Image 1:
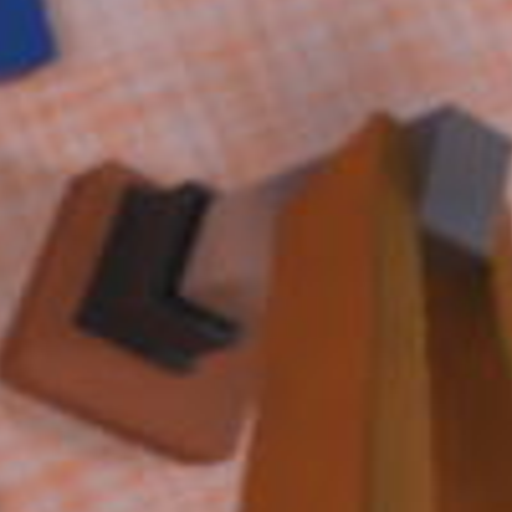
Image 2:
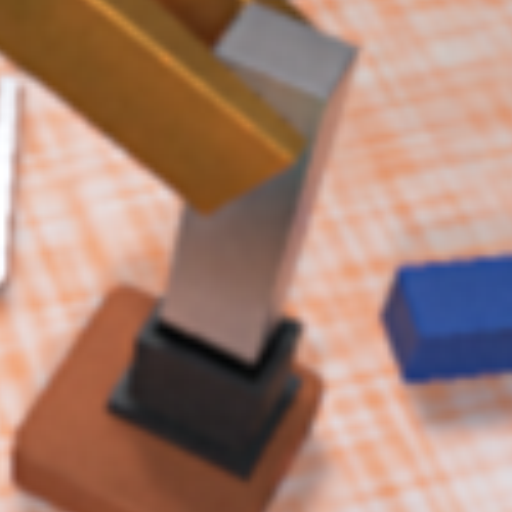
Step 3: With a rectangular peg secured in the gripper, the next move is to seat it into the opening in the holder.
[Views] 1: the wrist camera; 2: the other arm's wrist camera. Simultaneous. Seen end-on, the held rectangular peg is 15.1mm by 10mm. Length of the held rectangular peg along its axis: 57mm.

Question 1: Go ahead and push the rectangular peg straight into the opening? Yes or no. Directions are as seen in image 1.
Yes. It's lined up and straight, so push it straight in.
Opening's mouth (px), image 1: (214, 263)
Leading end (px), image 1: (223, 262)
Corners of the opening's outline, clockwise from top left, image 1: (197, 192), (267, 228), (231, 333), (158, 299)
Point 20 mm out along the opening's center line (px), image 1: (286, 240)
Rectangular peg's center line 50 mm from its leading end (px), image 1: (433, 192)
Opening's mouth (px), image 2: (220, 329)
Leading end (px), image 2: (220, 316)
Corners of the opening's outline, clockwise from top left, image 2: (186, 277), (291, 326), (256, 384), (149, 333)
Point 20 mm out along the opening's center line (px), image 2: (240, 248)
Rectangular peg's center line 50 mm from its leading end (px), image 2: (278, 86)
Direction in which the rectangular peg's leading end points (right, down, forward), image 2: [0.01, 0.60, 0.80]
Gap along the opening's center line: 3 mm
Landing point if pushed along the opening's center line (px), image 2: (217, 328)
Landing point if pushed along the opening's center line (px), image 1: (213, 265)

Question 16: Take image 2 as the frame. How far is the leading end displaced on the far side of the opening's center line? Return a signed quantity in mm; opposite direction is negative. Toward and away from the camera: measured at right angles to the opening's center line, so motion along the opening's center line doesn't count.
0
